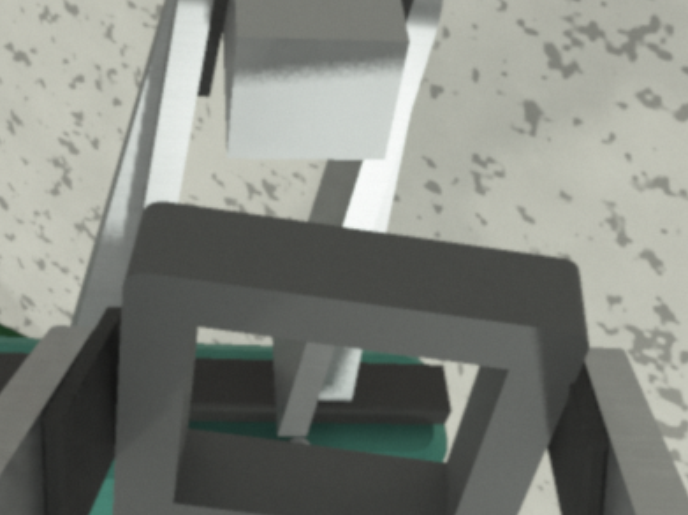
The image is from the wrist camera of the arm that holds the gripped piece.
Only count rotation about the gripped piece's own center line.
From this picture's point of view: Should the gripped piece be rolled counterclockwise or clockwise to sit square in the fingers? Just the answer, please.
counterclockwise

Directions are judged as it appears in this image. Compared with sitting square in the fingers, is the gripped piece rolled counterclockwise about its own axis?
no

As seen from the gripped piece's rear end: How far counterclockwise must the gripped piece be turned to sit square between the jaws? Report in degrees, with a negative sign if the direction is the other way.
8

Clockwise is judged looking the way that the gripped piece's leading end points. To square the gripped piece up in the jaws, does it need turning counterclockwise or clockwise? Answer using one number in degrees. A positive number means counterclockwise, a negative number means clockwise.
8
